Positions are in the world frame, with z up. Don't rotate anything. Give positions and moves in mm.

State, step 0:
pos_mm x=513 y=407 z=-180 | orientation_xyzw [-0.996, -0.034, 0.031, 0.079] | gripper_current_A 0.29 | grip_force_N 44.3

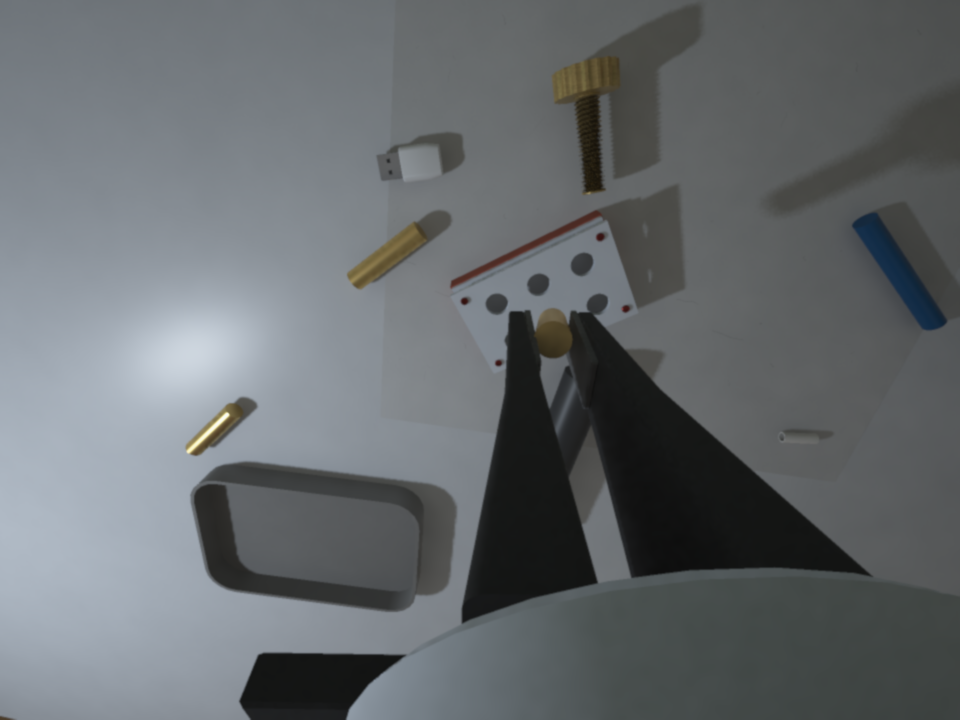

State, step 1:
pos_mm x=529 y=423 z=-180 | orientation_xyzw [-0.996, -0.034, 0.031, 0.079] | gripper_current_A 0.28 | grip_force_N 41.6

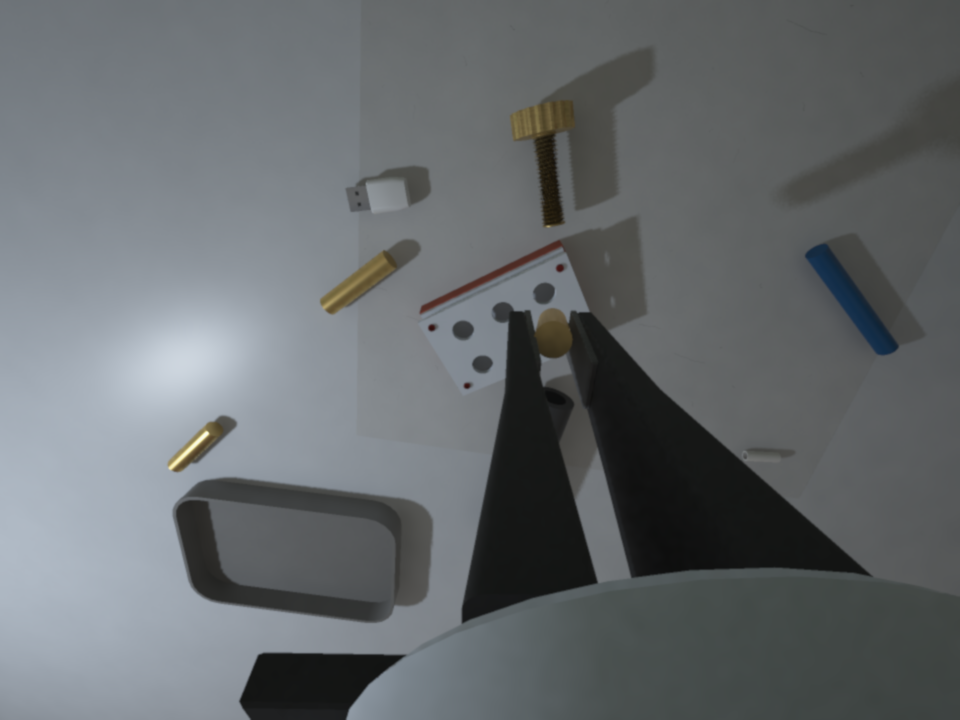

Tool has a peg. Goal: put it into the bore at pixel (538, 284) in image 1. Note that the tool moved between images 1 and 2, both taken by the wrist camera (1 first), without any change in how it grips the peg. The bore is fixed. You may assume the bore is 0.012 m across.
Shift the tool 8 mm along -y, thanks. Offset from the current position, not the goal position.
x=0 y=-8 z=0
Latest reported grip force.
41.6 N
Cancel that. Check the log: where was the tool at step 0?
x=513 y=407 z=-180
